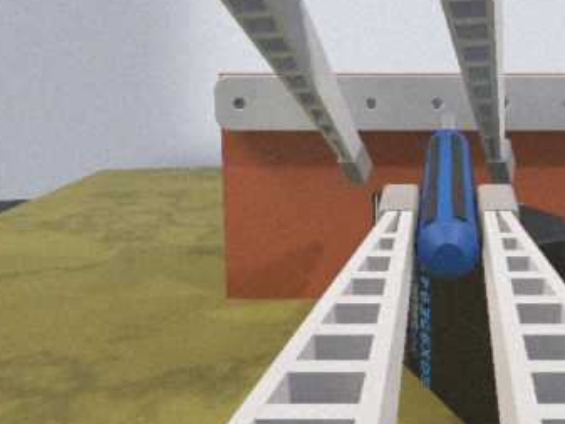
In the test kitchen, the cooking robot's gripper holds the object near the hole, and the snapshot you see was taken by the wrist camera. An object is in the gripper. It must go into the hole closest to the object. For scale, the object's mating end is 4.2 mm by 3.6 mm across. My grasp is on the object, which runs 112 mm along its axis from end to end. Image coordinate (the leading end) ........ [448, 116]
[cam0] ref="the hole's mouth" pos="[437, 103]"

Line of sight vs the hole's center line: 3°
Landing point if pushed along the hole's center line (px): [448, 108]
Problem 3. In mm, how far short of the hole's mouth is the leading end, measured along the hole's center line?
Unclear when looking along the axis: roughly 44 to 73 mm. A look from the side would settle it.
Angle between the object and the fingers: 0°
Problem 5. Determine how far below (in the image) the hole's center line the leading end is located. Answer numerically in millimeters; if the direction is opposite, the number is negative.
2
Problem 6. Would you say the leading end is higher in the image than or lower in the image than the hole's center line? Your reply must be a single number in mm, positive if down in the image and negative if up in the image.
2
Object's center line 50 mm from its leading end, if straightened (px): [447, 129]
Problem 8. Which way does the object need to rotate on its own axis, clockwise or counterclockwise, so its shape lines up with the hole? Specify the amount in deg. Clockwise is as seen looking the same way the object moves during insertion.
Unclear from this view: somewhere between 20° clockwise and 21° counterclockwise. A closer look or another angle would help.
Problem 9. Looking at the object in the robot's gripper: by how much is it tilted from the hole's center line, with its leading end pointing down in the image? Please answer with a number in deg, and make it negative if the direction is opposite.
-9
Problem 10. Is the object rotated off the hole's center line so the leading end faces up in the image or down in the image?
Up
